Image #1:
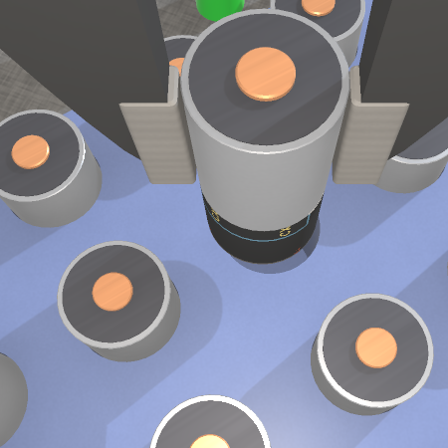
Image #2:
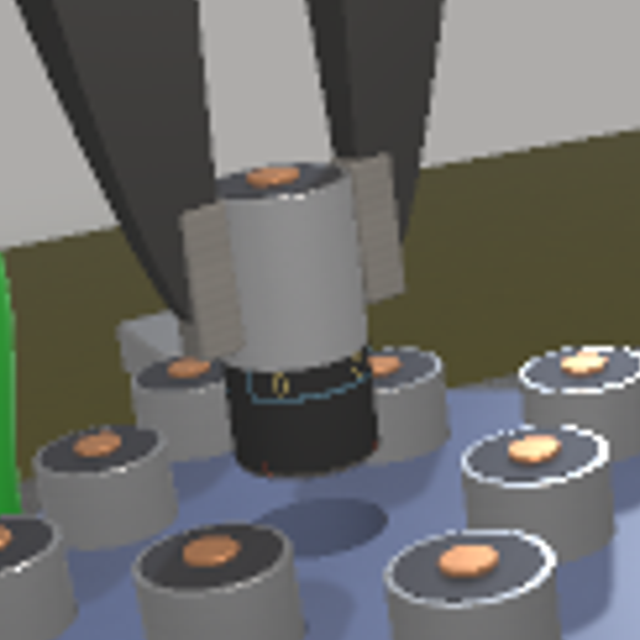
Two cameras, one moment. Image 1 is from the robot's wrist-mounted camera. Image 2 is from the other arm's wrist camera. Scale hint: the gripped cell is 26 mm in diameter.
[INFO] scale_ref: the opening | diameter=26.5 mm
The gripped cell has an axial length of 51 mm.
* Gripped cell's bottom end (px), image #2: [307, 452]
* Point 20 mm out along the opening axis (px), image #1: [271, 191]
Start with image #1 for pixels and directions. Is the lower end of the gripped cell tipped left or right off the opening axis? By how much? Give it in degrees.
Left, 1 degree
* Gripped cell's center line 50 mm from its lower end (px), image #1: [265, 76]
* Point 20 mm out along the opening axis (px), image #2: [301, 427]
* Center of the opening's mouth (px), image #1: [270, 226]
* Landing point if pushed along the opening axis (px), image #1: [262, 240]
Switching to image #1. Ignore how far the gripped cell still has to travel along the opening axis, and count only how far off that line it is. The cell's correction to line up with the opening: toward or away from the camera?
Away
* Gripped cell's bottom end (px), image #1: [262, 212]
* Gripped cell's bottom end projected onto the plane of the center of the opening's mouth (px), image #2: [320, 536]
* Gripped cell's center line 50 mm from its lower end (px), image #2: [273, 180]
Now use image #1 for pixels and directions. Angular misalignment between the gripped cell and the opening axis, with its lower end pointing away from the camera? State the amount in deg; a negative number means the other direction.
1
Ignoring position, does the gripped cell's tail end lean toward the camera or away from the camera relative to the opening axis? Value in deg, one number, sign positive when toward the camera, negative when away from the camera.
1
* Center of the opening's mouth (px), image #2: [316, 527]
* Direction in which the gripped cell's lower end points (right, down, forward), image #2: [0.11, 0.94, 0.31]
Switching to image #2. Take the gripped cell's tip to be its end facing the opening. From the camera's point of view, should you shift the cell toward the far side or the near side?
The far side
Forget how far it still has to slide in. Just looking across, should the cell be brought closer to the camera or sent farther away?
farther away
